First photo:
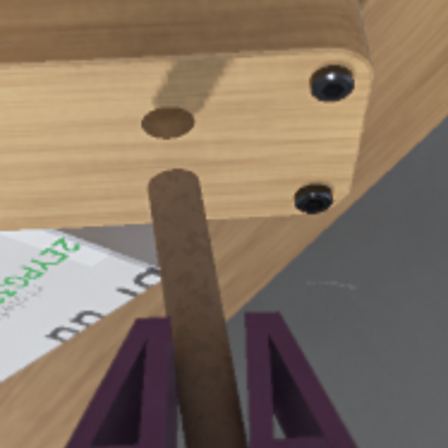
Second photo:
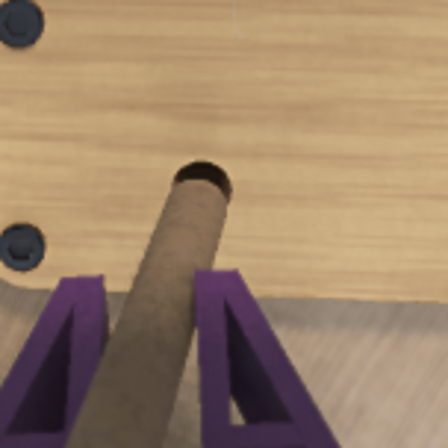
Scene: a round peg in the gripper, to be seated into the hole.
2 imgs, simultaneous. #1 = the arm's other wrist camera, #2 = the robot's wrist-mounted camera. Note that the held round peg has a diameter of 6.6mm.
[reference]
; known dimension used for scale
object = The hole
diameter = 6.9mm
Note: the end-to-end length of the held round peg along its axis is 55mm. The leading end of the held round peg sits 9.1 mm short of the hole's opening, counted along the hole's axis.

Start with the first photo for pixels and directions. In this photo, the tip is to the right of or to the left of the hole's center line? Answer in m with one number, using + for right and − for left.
0.000
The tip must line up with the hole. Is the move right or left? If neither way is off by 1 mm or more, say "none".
none
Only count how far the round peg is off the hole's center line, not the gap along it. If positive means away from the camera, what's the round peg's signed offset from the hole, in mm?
+1 mm
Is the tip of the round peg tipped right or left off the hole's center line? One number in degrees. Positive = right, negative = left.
-5
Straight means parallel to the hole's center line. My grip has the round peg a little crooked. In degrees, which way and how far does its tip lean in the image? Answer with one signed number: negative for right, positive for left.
5°
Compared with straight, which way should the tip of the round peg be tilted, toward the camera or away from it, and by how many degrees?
Toward the camera, 3°
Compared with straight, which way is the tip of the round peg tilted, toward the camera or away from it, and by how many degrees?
Away from the camera, 3°
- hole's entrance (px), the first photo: (168, 123)
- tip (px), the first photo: (173, 185)
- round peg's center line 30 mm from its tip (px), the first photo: (210, 407)
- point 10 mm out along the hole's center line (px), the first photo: (172, 188)
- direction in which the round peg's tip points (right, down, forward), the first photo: [-0.15, -0.78, 0.61]
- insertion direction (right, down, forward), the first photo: [-0.08, -0.81, 0.58]
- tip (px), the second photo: (196, 208)
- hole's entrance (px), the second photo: (201, 190)
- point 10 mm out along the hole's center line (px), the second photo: (198, 218)
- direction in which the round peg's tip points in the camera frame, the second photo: [0.15, -0.26, 0.96]
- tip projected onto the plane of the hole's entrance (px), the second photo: (199, 183)
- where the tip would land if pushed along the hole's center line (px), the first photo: (169, 126)
